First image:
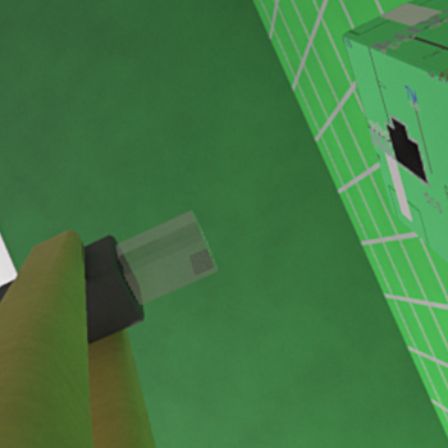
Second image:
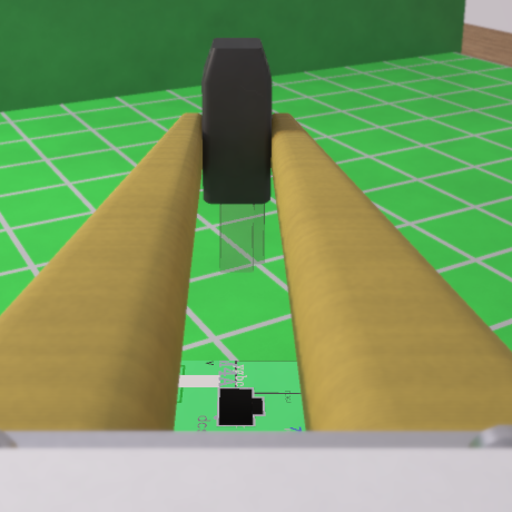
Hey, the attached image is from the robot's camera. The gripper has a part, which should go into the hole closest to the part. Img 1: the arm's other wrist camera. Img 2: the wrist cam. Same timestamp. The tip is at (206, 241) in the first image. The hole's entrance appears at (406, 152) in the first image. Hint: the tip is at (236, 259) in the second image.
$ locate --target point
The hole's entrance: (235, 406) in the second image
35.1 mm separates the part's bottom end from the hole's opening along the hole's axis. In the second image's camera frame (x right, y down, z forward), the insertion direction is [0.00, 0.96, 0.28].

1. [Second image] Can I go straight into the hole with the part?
Yes. It's lined up and straight, so slide it straight in.
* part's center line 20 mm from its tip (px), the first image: (103, 286)
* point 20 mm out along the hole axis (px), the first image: (289, 204)
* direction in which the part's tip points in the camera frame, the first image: [0.89, -0.39, -0.23]
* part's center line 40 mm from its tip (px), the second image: (236, 67)
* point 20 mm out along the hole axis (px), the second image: (236, 324)
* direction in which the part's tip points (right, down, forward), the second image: [0.00, 0.96, 0.28]
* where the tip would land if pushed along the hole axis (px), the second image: (235, 406)
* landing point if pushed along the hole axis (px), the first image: (406, 152)

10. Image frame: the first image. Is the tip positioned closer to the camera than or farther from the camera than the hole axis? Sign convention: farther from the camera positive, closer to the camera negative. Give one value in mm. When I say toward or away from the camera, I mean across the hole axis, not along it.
0.0

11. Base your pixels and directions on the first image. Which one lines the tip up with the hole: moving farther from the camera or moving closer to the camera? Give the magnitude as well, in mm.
0.0 mm
